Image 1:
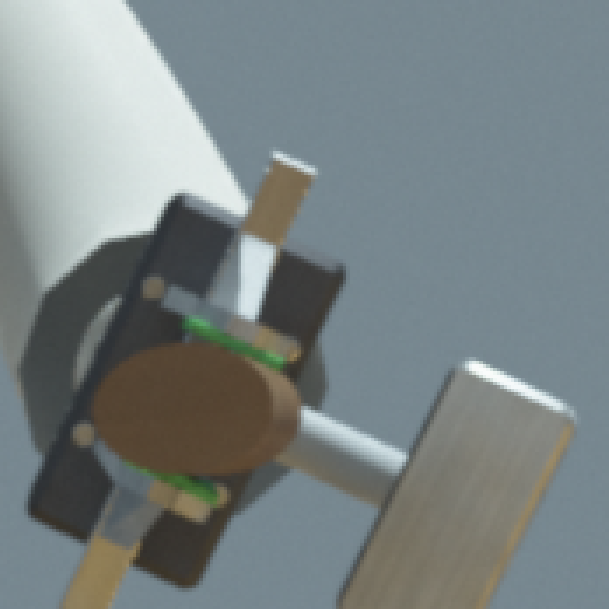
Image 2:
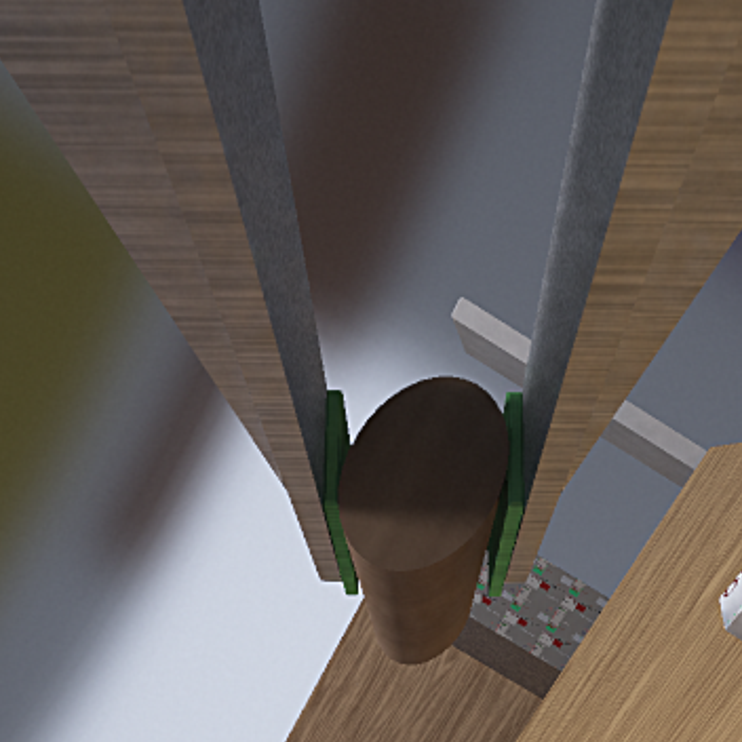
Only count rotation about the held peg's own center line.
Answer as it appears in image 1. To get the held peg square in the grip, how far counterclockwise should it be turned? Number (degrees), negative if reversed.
-30

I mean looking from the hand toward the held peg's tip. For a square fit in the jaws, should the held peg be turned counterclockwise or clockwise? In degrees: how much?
Counterclockwise, 30°

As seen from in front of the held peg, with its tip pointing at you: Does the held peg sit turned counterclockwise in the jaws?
Yes

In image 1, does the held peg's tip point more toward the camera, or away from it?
Toward

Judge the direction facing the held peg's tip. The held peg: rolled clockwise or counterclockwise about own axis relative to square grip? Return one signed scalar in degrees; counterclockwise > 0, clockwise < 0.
30
